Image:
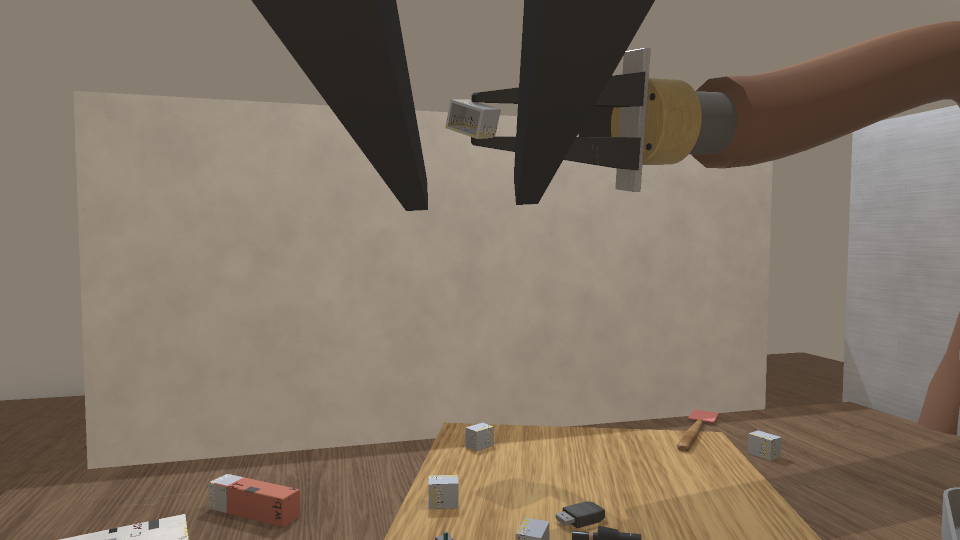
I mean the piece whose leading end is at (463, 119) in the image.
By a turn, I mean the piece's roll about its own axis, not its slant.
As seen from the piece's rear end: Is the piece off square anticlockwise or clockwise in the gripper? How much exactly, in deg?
anticlockwise, 15°

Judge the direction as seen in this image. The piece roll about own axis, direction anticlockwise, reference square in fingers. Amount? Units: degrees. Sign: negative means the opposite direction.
-15

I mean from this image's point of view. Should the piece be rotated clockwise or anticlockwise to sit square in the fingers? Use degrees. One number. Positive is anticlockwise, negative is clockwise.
+15
